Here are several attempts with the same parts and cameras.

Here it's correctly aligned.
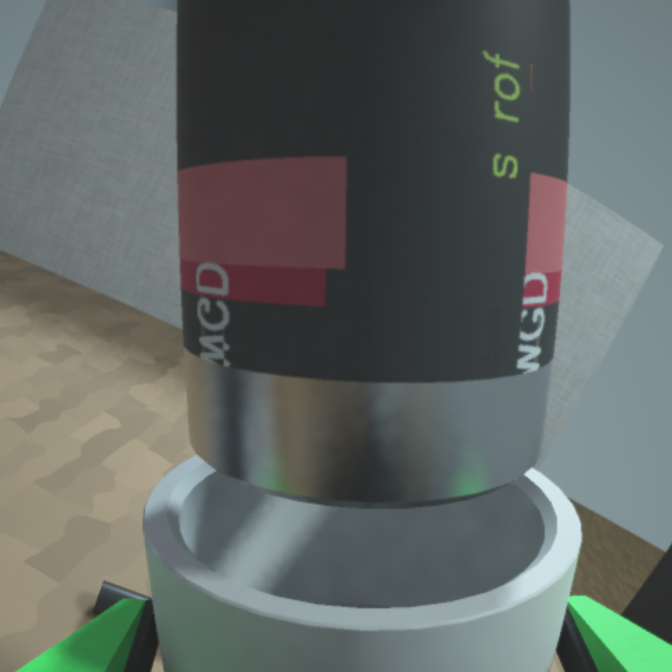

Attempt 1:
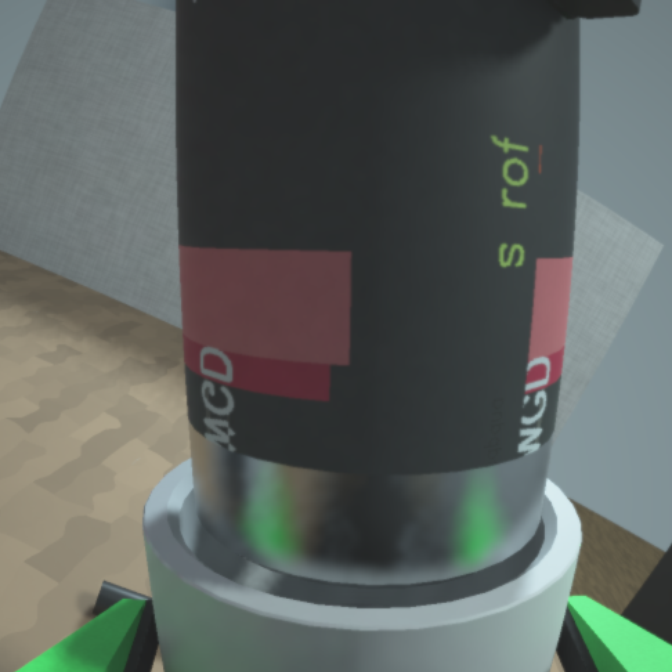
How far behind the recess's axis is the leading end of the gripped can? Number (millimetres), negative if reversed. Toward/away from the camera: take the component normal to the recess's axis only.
-2.7

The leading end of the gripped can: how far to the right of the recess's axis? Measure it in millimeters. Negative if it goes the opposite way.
+0.9

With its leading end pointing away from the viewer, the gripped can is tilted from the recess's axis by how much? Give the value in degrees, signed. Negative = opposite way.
0

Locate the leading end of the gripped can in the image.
[367, 500]

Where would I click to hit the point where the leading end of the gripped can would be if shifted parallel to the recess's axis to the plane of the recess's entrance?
[367, 502]

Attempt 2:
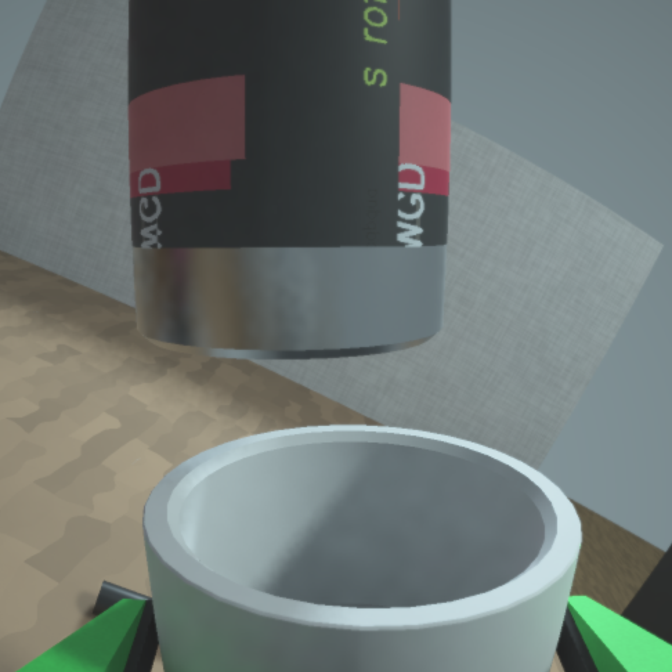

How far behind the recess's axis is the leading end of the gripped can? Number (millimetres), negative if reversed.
+23.7

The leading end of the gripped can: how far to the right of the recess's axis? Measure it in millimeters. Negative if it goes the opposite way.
-14.6

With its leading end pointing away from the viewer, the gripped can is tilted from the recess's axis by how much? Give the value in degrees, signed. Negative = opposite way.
0

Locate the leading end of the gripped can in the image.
[289, 327]

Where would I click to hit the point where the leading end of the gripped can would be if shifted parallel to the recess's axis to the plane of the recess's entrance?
[290, 448]

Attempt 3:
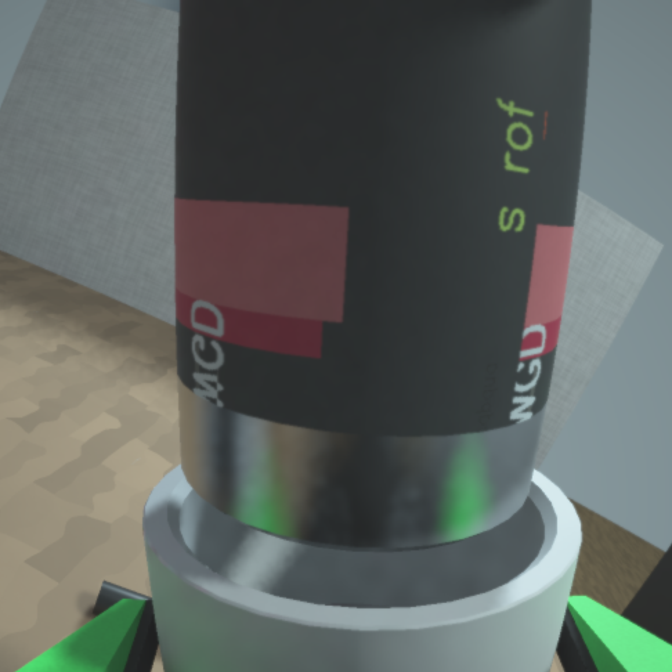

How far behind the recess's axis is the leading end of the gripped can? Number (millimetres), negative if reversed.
-1.2

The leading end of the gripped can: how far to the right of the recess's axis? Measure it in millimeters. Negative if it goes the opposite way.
-1.5

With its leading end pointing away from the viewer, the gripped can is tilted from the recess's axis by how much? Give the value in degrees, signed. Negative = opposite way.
+3

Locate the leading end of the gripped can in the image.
[356, 464]

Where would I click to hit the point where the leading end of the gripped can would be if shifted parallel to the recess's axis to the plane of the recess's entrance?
[354, 498]

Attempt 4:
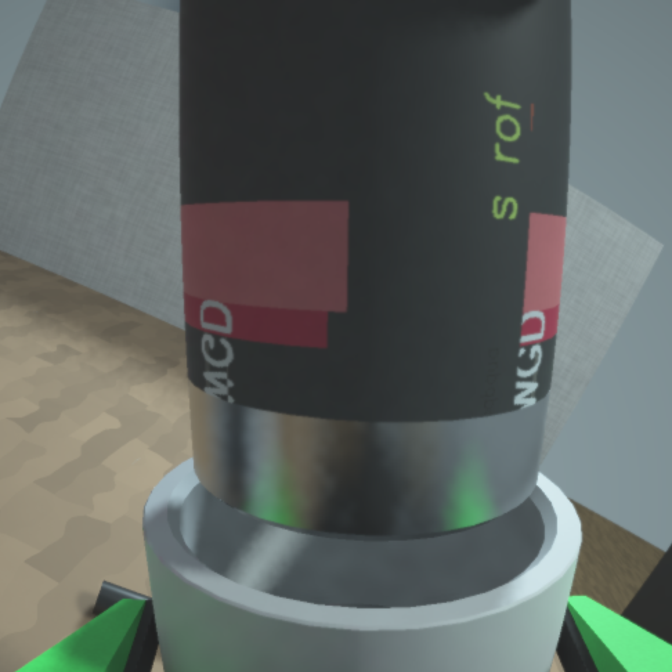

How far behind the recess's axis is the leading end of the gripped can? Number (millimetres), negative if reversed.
+0.6

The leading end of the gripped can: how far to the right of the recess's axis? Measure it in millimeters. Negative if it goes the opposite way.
+0.2

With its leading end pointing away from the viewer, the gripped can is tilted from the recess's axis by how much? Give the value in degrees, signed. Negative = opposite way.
0

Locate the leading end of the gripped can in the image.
[365, 462]

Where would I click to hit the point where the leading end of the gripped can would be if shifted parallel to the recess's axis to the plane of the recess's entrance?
[364, 494]
